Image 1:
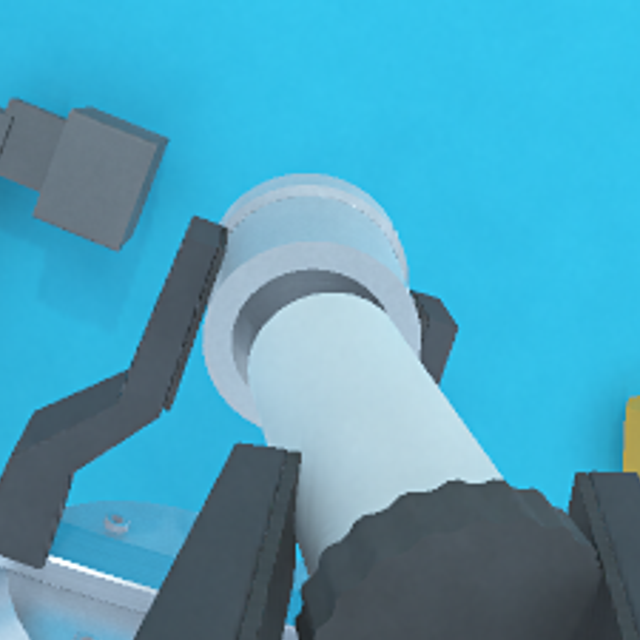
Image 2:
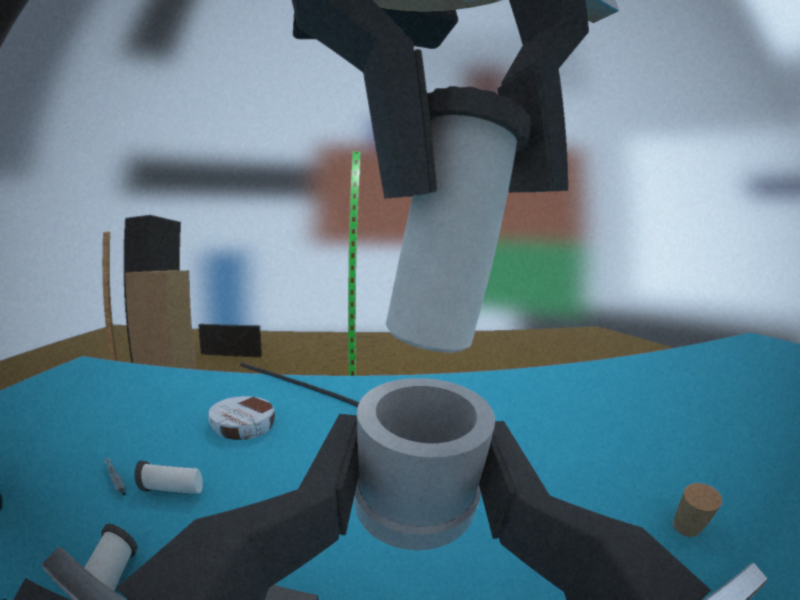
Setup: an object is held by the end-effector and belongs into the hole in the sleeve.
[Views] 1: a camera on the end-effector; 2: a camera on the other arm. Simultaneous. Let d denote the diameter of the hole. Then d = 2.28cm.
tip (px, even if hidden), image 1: (324, 361)
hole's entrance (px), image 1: (312, 344)
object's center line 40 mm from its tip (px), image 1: (425, 564)
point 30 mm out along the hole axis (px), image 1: (322, 457)
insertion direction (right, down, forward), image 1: [-0.10, -0.19, 0.98]
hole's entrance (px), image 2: (426, 410)
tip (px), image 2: (427, 336)
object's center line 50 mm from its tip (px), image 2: (476, 113)
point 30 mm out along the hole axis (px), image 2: (439, 277)
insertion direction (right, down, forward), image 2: [-0.05, 0.97, 0.25]
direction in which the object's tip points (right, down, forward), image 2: [-0.20, 0.96, 0.21]
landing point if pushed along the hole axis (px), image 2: (422, 398)
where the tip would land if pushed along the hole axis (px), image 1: (318, 311)
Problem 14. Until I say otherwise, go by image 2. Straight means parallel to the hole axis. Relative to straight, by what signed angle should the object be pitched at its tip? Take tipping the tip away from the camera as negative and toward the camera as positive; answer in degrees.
-3°
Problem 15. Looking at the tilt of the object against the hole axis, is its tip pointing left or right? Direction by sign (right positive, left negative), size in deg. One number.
-8
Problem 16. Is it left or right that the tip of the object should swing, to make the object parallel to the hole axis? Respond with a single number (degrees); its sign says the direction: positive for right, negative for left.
8
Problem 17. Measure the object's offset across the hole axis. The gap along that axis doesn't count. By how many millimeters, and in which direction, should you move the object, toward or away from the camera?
5.0 mm toward the camera
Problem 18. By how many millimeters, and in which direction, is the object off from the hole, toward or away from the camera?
5.0 mm away from the camera
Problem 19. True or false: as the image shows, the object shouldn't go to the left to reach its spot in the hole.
True
